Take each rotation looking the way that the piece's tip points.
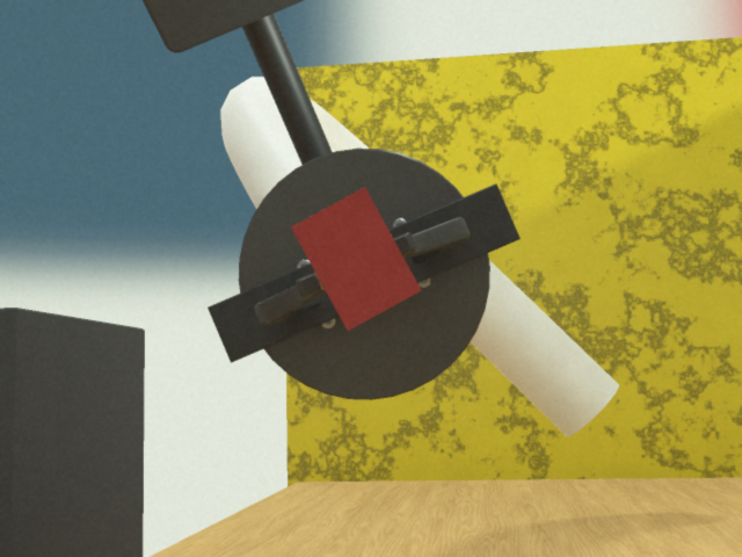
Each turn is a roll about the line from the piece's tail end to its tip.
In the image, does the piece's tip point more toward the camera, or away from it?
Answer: Toward
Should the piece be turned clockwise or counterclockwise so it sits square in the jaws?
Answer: Counterclockwise
